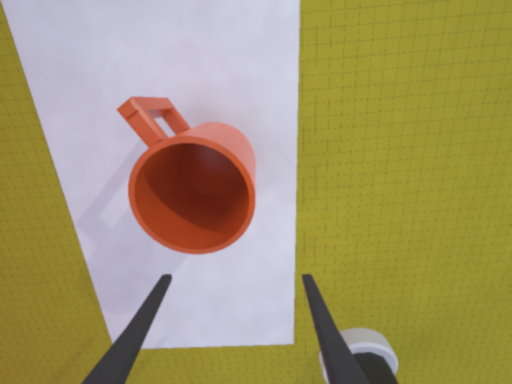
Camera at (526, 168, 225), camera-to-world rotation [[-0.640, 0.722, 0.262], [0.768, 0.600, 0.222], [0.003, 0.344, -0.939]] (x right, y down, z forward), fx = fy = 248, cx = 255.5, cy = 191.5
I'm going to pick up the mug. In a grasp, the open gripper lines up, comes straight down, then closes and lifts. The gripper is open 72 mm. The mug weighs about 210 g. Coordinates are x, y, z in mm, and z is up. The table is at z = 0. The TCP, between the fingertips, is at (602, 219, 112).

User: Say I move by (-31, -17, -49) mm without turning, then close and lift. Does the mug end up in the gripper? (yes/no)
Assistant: yes

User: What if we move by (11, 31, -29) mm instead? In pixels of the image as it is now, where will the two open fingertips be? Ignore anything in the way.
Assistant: (213, 282) and (316, 282)

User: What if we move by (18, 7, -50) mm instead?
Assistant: (186, 253) and (280, 253)
